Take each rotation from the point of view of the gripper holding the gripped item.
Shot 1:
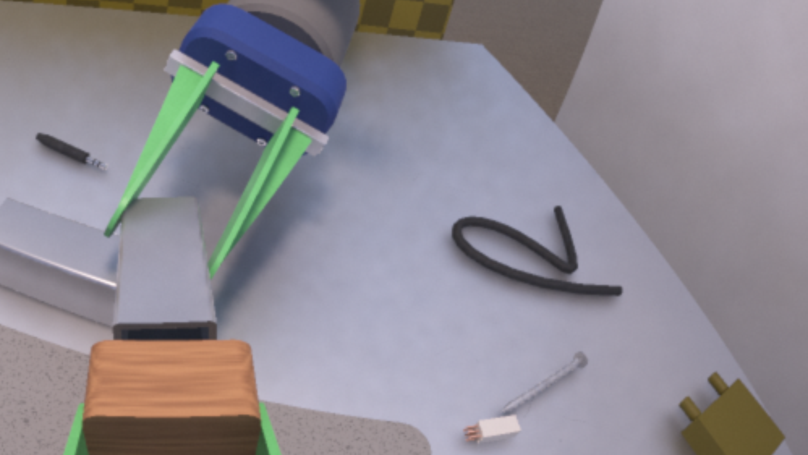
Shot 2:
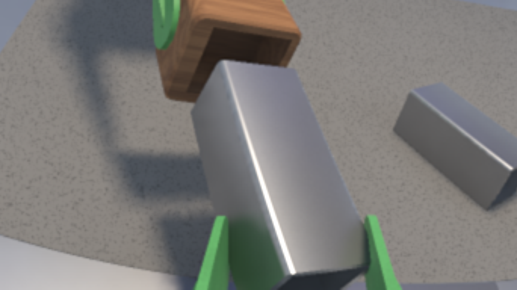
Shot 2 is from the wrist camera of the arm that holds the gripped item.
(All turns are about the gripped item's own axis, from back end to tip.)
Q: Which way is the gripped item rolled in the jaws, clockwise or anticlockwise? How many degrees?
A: 28° clockwise
